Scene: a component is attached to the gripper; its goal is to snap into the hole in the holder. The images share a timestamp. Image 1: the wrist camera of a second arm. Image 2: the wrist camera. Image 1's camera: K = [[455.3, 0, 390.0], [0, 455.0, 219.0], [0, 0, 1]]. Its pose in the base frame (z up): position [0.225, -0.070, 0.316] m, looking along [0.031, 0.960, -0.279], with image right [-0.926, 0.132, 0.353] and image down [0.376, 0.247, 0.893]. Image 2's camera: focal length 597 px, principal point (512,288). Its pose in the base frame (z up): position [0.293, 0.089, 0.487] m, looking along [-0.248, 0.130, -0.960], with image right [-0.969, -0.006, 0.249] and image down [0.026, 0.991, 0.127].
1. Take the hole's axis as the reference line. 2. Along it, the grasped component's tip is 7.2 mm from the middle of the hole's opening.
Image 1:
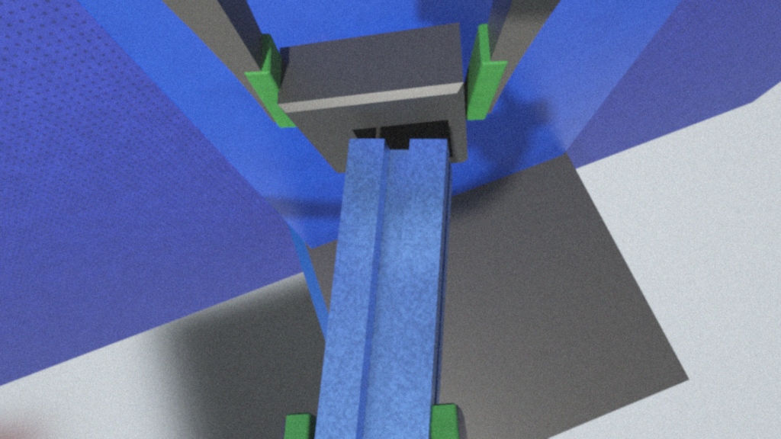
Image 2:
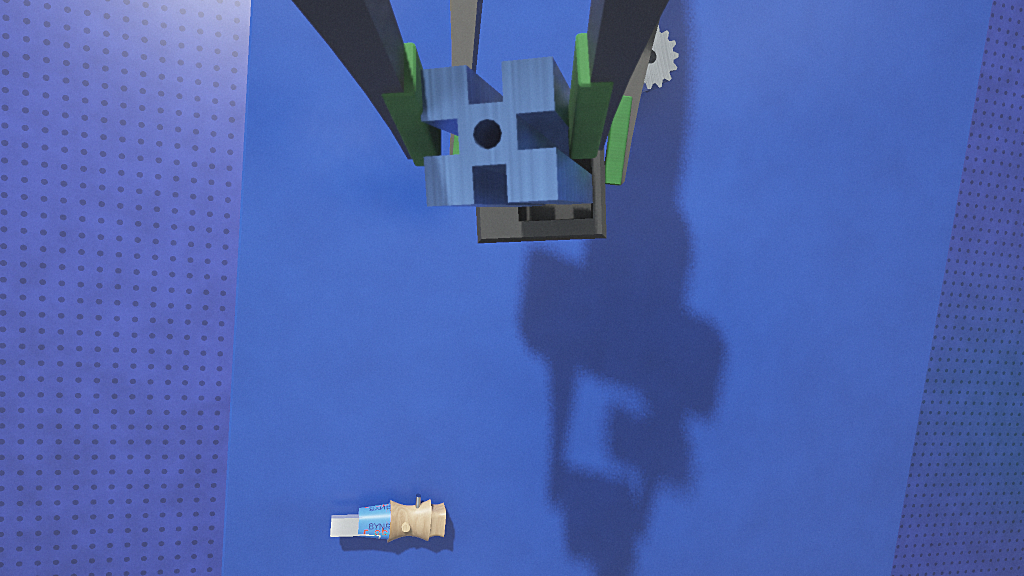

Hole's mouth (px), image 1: (406,144)
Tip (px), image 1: (404,157)
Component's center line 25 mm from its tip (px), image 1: (398,230)
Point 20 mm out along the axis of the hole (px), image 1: (408,199)
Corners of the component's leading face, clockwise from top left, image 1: (349,138), (447,139), (452,173), (371,172)
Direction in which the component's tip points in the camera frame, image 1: [0.09, -0.97, 0.23]
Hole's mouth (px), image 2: (554,182)
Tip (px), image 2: (553,167)
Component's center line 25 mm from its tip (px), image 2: (544,162)
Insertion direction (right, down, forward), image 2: [0.09, -0.13, 0.99]
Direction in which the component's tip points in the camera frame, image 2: [0.20, -0.13, 0.97]
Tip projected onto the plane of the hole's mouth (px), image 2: (554,168)
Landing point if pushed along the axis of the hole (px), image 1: (404,137)

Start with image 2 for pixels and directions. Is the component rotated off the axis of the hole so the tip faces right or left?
Right

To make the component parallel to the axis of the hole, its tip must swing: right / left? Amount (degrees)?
Left, 6 degrees

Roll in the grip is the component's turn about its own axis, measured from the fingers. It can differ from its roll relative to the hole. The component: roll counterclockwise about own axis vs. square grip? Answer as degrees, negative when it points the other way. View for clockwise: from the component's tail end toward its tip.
0

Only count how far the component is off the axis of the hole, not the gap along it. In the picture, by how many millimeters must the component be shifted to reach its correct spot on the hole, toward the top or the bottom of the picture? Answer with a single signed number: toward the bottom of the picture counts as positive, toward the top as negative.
+6 mm

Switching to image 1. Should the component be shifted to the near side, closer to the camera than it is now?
No

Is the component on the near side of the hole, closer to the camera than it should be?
Yes
